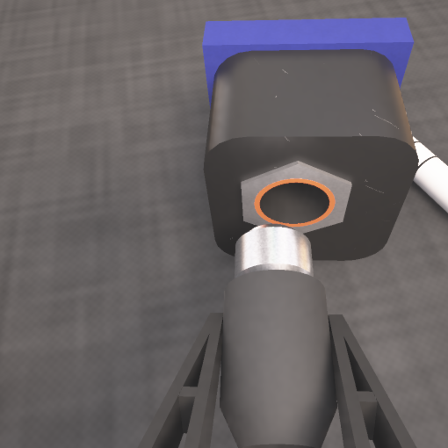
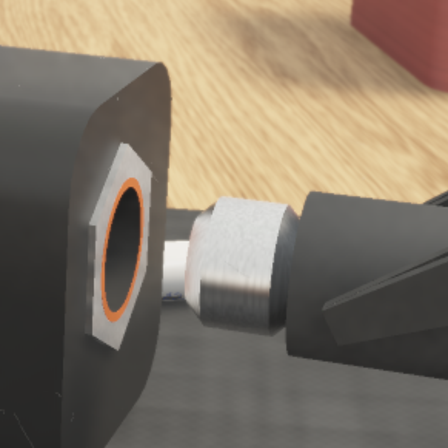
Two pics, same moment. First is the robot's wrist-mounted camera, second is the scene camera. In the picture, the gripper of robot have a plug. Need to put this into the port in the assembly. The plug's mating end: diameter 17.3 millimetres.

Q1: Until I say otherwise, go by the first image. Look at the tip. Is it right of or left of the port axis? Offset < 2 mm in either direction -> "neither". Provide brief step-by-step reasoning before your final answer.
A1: Tip at (272, 238), port at (294, 204)
Gap along the axis ≈ 11.5 mm
Pushed straight in, it lands at (272, 198)
Its miss has a component of 21.8 px left
Scale that way ≈ 4.02 px/mm
Offset = 21.8 / 4.02 = 5.4 mm
Final answer: Left

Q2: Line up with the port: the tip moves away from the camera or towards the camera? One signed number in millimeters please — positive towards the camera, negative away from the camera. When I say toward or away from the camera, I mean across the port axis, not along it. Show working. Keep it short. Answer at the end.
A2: The first image: tip at (272, 238), port at (294, 204)
The second image: tip at (195, 258), port at (123, 249)
Let g be the gap along the axis, d the offset away from the first image's camera, and s the offset to the right in the first image
s ≈ -5.4 mm
In the first image it looks 7.7 mm out along the axis: 0.8 g + 0.6 d + 0.02 s = 7.7
In the second image it looks -0.2 mm across the axis (down is positive): 0.92 d - 0.39 s = -0.2
Solving: g = 11.6 mm, d = -2.5 mm
Final answer: -2.5

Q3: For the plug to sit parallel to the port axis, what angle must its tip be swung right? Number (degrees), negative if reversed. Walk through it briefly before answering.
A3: Tip at (272, 238)
30 mm back along its center line: (276, 370)
If it were straight, that would be at (273, 370)
The difference has a component of 3.8 px right
At about 5.21 px/mm, that's 3.8 / 5.21 = 0.7 mm
Its tail end leans asin(0.7 / 30) = 1° that way, so its tip points left
Final answer: 1
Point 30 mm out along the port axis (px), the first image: (298, 318)
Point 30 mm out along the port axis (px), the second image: (340, 281)
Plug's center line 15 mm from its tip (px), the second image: (308, 274)
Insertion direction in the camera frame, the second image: [-0.94, -0.13, 0.30]
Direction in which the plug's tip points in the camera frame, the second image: [-0.95, -0.12, 0.28]
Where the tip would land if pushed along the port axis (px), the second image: (112, 246)
